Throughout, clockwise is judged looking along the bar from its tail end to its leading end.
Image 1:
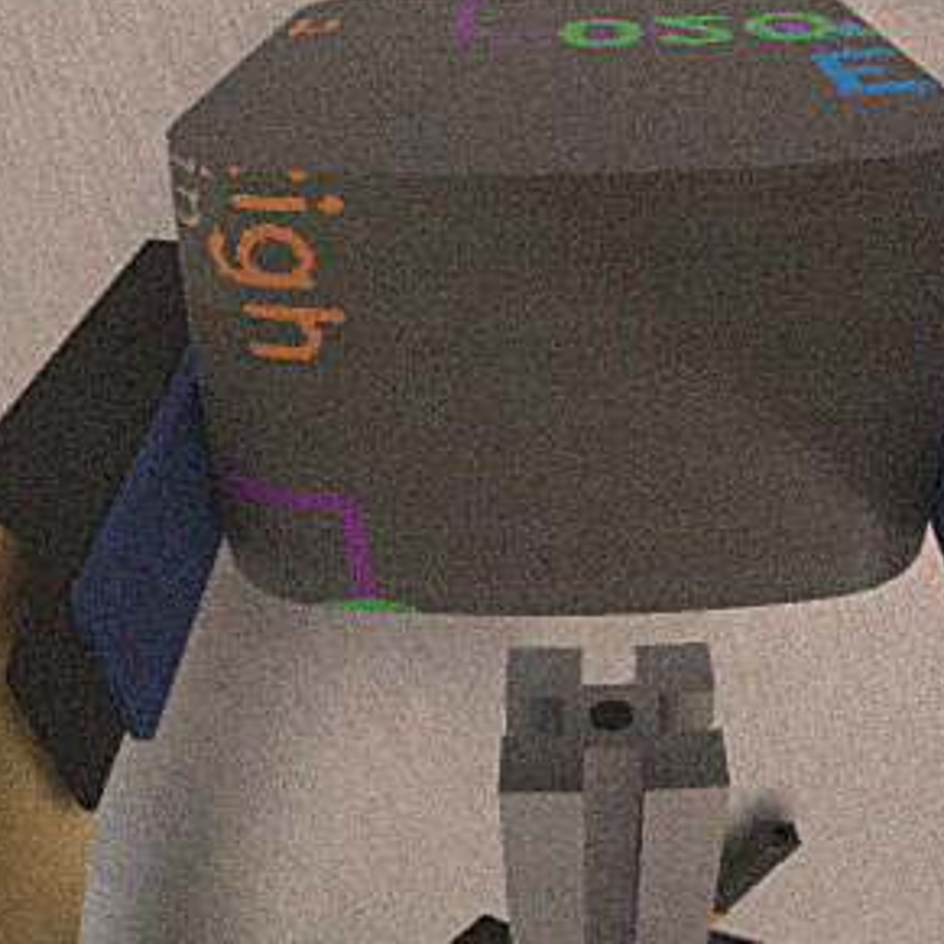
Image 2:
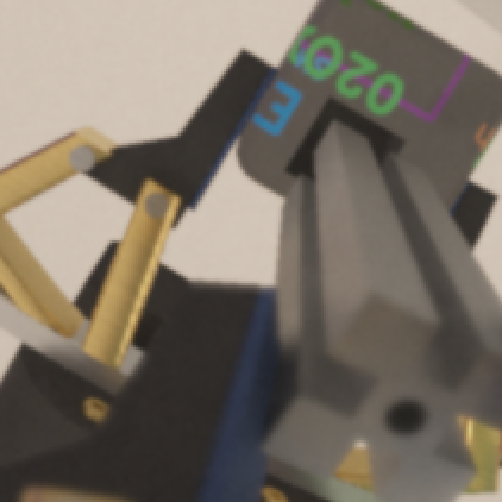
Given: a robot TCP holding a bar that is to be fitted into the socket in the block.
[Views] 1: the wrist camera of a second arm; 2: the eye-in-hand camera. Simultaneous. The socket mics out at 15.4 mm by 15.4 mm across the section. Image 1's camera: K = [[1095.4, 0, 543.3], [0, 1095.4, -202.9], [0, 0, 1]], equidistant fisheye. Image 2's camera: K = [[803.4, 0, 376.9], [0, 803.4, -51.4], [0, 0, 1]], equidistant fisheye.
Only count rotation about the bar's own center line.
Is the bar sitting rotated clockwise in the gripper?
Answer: yes
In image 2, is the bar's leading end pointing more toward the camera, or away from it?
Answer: away
